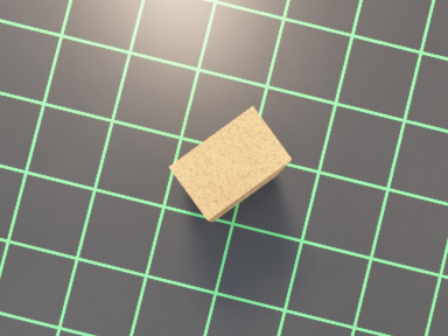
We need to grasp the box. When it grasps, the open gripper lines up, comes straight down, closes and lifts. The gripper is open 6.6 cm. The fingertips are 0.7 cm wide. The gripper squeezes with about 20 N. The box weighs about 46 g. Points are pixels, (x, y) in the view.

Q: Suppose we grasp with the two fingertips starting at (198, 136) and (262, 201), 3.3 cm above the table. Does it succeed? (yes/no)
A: yes
